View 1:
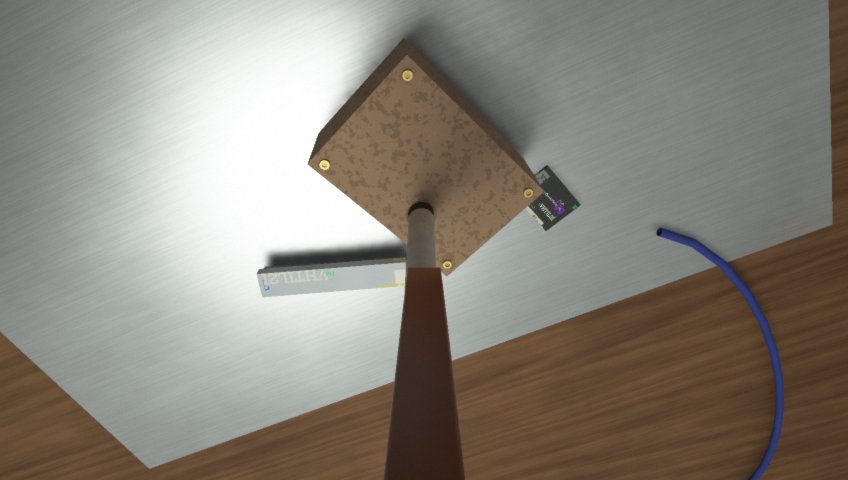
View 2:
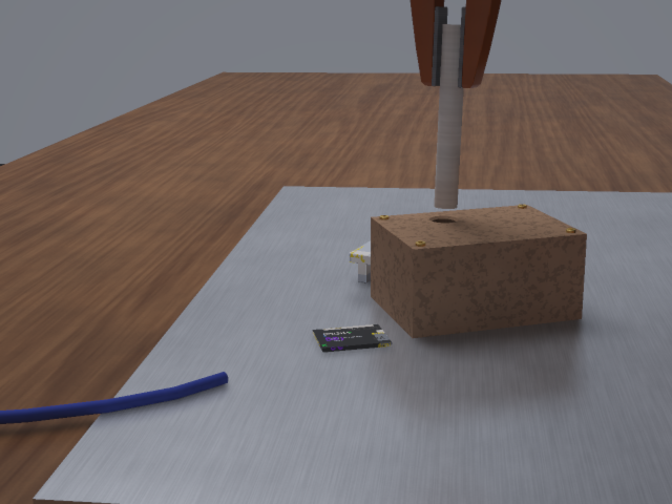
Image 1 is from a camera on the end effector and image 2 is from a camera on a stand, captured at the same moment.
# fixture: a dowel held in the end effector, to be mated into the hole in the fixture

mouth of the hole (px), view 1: (421, 214)
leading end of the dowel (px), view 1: (421, 219)
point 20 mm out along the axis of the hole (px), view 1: (423, 235)
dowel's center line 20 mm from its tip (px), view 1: (421, 241)
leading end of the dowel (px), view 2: (445, 206)
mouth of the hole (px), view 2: (443, 219)
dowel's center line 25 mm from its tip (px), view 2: (448, 157)
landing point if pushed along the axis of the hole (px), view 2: (445, 219)
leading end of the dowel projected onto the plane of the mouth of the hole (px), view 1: (420, 213)
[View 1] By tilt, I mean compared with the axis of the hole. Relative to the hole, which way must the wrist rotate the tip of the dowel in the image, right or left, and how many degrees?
Left, 4 degrees
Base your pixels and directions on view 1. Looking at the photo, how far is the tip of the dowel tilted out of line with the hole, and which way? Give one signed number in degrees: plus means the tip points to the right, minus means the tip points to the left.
4°
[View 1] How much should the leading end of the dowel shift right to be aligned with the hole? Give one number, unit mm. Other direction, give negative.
0
